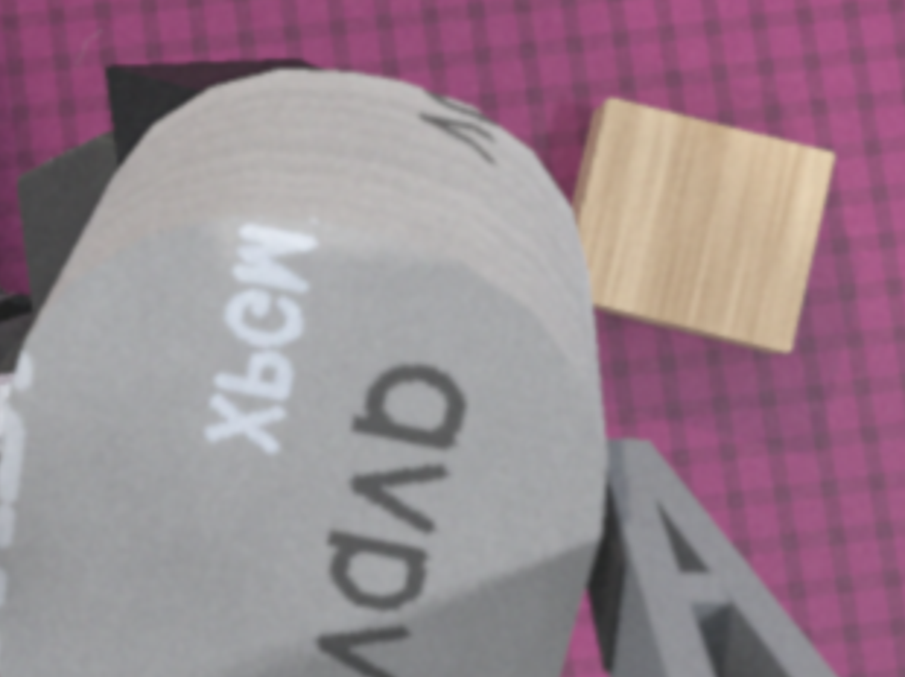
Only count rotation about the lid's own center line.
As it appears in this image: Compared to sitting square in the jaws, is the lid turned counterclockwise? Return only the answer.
no
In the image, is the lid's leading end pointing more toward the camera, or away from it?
away
